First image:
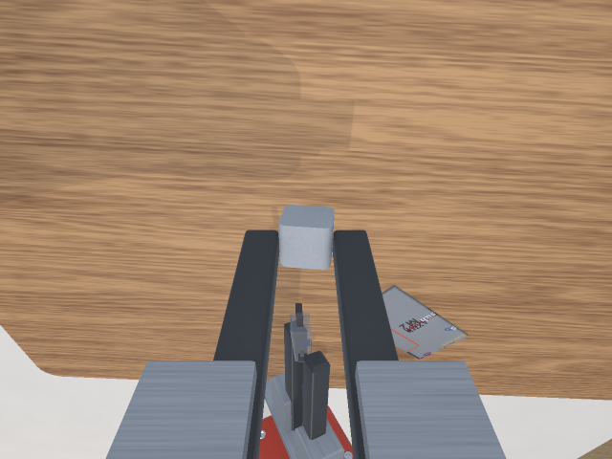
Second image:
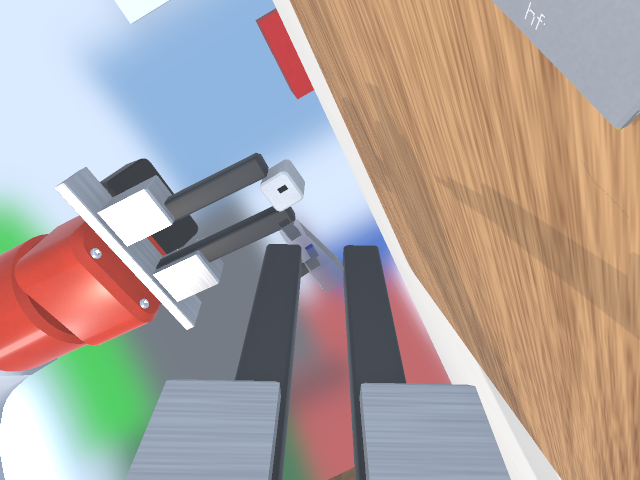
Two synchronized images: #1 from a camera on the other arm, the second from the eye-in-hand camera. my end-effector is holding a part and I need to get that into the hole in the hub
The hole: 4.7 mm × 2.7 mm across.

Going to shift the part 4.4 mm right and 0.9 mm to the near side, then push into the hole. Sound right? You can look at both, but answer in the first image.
No. Tilt the part's rear end 2° left and 25° to the near side, pivoting on its tip. Roll it 7° counterclockwise, as seen from its rear end. Then make that move, and slide it straight in.
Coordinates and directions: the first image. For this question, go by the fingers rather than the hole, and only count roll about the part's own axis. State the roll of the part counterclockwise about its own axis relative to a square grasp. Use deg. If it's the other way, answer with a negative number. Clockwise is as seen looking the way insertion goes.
28
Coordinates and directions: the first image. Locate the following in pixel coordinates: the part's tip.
(298, 308)
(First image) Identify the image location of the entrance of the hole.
(311, 255)
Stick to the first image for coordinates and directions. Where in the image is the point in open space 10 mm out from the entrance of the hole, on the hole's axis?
(310, 278)
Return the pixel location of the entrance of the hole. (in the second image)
(282, 189)
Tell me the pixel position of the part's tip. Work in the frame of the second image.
(283, 223)
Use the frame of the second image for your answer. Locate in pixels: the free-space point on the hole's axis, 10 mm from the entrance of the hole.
(280, 198)
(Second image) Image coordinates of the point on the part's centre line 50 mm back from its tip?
(327, 270)
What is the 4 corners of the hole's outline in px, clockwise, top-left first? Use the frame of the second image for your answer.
(276, 189), (285, 184), (288, 188), (280, 193)
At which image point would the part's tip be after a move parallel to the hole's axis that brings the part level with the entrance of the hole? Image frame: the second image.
(288, 196)
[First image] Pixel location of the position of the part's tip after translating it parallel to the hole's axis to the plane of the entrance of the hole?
(298, 253)
